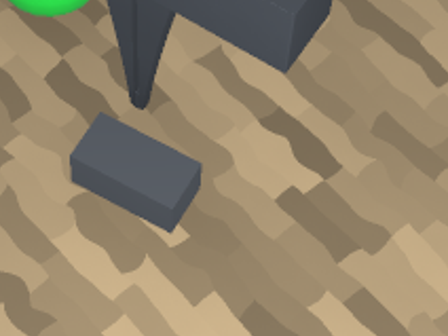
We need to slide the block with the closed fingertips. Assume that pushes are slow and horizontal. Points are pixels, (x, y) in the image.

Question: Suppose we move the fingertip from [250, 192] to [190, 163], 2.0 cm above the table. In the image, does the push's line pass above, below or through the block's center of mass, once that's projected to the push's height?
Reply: Above it

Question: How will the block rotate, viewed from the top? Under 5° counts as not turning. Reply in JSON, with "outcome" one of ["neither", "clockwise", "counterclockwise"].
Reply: {"outcome": "counterclockwise"}
